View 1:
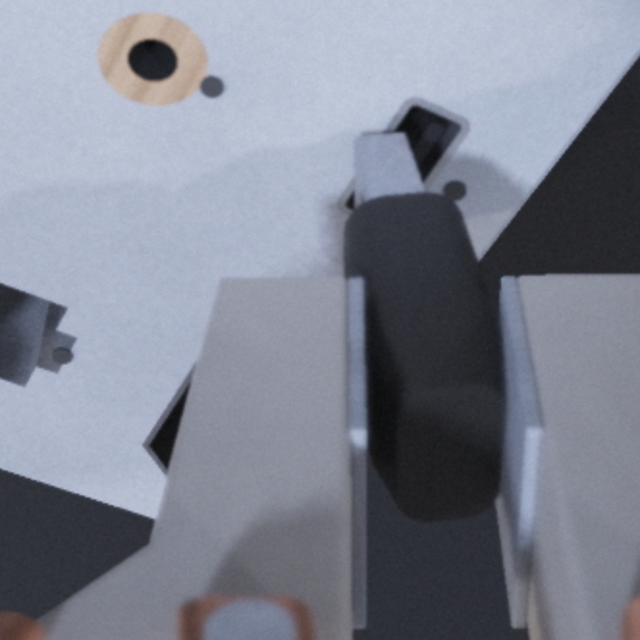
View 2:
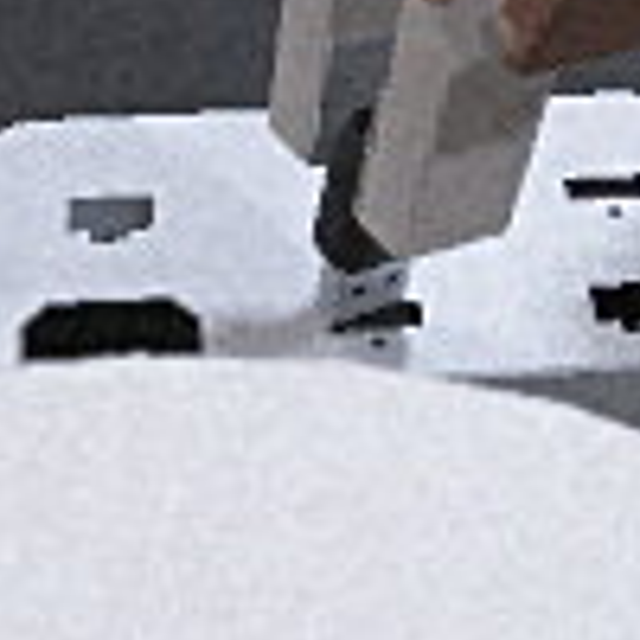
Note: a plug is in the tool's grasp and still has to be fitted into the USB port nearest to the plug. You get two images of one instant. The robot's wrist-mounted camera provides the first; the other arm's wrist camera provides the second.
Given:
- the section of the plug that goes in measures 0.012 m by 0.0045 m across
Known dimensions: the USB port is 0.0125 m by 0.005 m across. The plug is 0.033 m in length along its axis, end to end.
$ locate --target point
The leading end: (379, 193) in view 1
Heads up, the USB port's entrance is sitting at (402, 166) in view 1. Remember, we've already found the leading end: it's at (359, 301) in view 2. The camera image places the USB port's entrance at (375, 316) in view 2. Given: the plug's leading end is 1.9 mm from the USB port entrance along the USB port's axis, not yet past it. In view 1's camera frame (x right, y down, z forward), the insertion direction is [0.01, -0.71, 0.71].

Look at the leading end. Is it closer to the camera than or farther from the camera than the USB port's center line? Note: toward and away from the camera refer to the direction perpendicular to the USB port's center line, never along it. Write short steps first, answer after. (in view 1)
View 1: leading end at (379, 193), USB port at (402, 166)
View 2: leading end at (359, 301), USB port at (375, 316)
Let g be the gap along the axis, d the offset away from view 1's camera, and s the offset to the right in view 1
s ≈ -2.0 mm
In view 1 it looks 2.2 mm out along the axis: 0.61 g + 0.79 d + 0.01 s = 2.2
In view 2 it looks 1.9 mm out along the axis: 0.72 g - 0.41 d - 0.56 s = 1.9
Solving: g = 1.9 mm, d = 1.4 mm
Answer: Farther
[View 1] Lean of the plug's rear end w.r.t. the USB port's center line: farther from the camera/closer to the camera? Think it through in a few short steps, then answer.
Leading end at (379, 193)
30 mm back along its center line: (441, 423)
If it were straight, that would be at (385, 453)
The difference has a component of 24.2 px closer to the camera
At about 9.4 px/mm, that's 24.2 / 9.4 = 2.6 mm
Its rear end leans asin(2.6 / 30) = 5° that way, so its leading end points farther from the camera
Answer: Closer
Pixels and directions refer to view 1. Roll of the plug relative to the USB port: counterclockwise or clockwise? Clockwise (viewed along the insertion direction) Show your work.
Across its leading end, its midline runs from (354, 195) to (405, 191)
Matched to the USB port, that would run from (357, 184) to (402, 201)
So it's rolled about 28° counterclockwise
Answer: Counterclockwise
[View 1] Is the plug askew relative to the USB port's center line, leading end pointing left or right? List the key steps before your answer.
Leading end at (379, 193)
30 mm back along its center line: (441, 423)
If it were straight, that would be at (385, 453)
The difference has a component of 56.4 px right
At about 13.95 px/mm, that's 56.4 / 13.95 = 4.0 mm
Its rear end leans asin(4.0 / 30) = 8° that way, so its leading end points left
Answer: Left
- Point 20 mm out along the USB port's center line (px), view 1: (408, 326)
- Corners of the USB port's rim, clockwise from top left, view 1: (412, 102), (464, 125), (392, 226), (342, 206)
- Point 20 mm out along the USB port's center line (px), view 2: (377, 204)
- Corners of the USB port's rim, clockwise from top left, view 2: (327, 306), (420, 300), (424, 327), (330, 332)
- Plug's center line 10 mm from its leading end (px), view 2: (371, 250)
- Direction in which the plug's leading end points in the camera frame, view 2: [-0.15, 0.75, 0.64]
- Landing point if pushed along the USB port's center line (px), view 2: (359, 311)
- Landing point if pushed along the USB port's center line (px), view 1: (379, 179)
